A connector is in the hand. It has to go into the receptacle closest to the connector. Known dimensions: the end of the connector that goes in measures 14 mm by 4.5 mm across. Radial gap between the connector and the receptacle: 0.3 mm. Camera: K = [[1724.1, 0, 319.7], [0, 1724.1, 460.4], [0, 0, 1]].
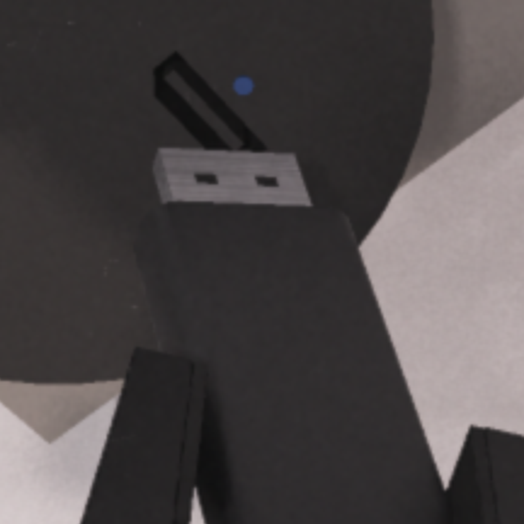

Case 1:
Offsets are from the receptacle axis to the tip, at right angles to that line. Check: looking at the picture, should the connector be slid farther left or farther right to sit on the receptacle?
Farther left
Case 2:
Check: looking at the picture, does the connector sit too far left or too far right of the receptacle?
Too far right
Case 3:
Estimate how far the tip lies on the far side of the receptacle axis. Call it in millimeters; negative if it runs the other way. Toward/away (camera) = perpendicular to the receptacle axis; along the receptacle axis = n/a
-1.1
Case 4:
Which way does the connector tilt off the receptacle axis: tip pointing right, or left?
left
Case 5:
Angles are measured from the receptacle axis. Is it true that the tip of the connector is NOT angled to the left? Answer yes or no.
no
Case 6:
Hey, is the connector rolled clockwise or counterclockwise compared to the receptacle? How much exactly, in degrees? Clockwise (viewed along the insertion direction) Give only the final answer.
counterclockwise, 36°
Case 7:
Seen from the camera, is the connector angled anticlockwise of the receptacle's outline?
Yes
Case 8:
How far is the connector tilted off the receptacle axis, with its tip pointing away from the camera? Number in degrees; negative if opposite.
-17
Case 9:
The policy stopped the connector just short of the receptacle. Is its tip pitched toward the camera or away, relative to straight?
Its tip is pitched toward the camera.
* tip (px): [221, 166]
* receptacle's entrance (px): [204, 114]
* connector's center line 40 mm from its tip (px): [321, 493]
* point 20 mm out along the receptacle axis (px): [204, 209]
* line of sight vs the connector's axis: 46°
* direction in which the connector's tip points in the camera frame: [-0.25, -0.80, 0.55]
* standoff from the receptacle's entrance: 13.5 mm
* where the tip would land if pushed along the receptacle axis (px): [220, 105]
